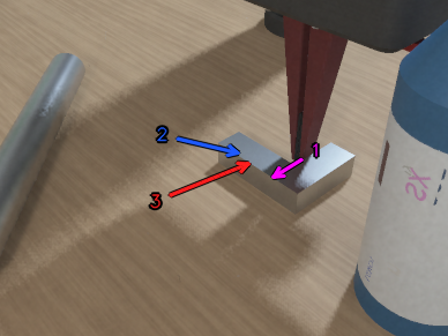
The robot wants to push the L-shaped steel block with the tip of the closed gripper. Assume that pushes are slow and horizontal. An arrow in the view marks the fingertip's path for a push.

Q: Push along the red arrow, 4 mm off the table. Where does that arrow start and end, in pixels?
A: From (170, 195) to (248, 164)

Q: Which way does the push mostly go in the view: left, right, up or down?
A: right

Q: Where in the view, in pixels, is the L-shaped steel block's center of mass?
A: (285, 170)

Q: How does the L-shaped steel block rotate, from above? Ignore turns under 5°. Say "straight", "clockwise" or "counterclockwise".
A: clockwise
